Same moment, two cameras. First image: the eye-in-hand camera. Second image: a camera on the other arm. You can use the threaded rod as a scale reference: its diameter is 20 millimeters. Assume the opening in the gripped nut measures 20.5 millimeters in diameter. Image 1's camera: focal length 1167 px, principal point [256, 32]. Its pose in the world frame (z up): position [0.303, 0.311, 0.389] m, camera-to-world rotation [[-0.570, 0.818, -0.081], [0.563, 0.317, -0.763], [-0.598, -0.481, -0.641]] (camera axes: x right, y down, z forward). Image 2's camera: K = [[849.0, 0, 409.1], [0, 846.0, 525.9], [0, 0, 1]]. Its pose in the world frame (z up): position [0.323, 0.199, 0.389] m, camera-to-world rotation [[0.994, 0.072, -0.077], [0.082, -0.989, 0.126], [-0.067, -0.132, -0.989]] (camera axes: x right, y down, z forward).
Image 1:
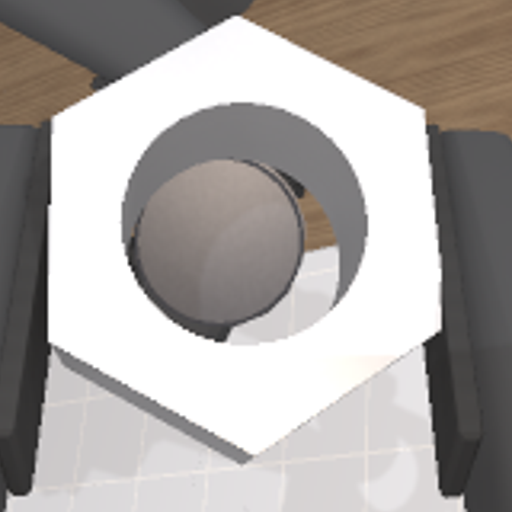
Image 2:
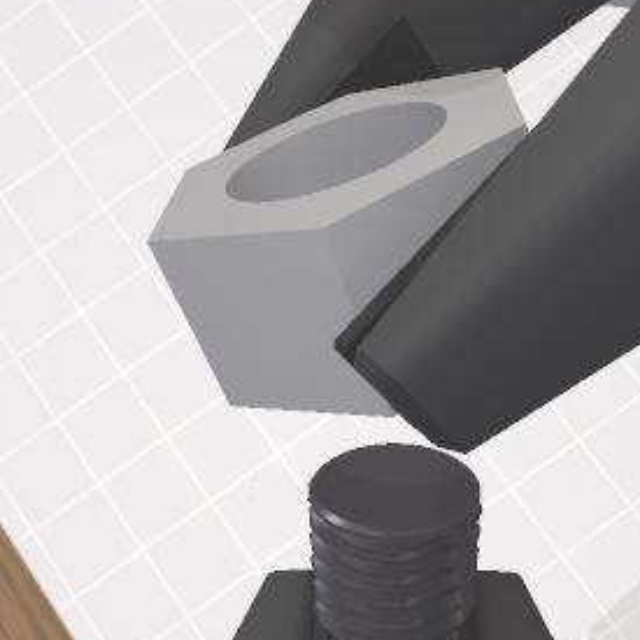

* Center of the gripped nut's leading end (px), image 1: [234, 261]
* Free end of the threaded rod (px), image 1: [218, 240]
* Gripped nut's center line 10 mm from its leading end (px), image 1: [240, 238]
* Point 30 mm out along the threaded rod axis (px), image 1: [212, 271]
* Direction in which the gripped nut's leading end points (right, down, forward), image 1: [-0.07, 0.39, 0.92]
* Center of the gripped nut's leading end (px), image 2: [391, 318]
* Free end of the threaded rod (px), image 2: [395, 483]
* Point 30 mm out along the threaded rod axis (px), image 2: [396, 204]
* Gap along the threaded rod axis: 18 mm
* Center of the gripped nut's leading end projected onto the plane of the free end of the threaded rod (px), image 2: [390, 474]
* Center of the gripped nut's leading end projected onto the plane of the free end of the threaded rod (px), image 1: [234, 244]
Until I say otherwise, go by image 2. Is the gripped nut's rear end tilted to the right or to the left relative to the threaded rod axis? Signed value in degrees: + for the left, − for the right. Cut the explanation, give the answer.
+17
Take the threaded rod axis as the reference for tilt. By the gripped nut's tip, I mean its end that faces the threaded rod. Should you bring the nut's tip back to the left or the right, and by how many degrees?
The left, 17°
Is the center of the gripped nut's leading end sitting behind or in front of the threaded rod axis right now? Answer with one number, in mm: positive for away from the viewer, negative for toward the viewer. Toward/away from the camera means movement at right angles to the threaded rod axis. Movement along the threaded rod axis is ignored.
+2
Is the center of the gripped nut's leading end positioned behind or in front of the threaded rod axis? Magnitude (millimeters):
Behind, 2 mm
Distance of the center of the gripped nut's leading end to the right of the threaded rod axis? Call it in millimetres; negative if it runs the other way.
0
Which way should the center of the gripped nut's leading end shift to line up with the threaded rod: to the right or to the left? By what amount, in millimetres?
0 mm
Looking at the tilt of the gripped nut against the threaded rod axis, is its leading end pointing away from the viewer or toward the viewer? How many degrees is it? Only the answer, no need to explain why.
Away, 5°
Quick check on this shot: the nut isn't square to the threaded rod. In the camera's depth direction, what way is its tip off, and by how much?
Away from the camera, 5°
